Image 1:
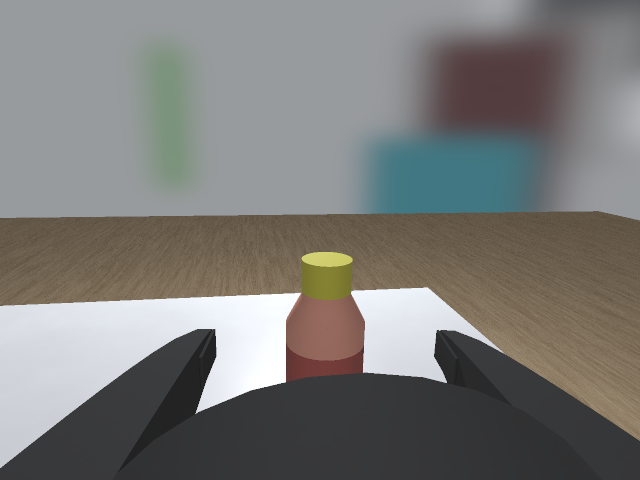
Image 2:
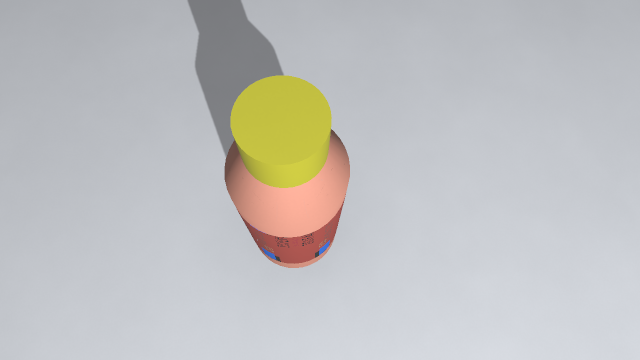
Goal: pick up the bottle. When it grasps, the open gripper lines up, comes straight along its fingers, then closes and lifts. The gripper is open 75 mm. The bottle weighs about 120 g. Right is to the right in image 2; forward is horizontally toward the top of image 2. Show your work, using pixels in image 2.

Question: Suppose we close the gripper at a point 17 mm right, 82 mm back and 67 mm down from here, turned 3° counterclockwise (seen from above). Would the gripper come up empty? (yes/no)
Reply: Open fingertips: (203, 210) and (368, 162)
Their height above the table: 52 mm
Way in: clear.
The fingers overlap it by 17 mm from their tips.
Width at the pads: 43 mm
Once gripped, the pads press on it about 15° from head-on.
Weight: about 120 g
Center of mass: (291, 196)
The pads can hold that.
Answer: no
